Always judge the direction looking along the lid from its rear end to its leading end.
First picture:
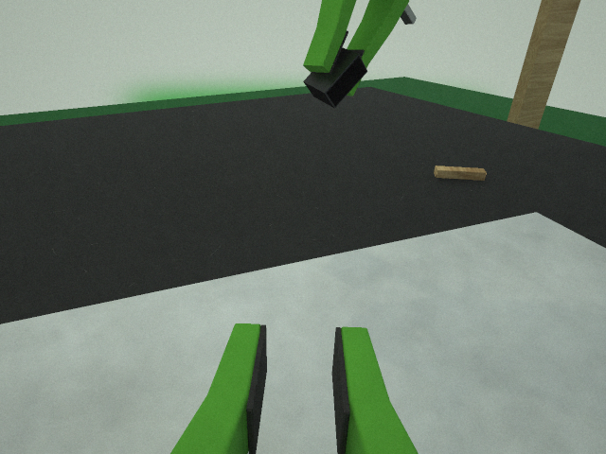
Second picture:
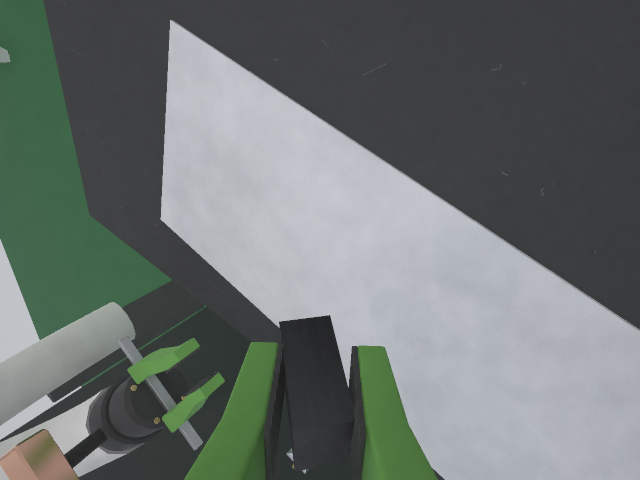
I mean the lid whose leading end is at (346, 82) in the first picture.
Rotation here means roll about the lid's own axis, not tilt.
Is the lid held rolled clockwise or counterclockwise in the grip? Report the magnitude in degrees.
12 degrees counterclockwise
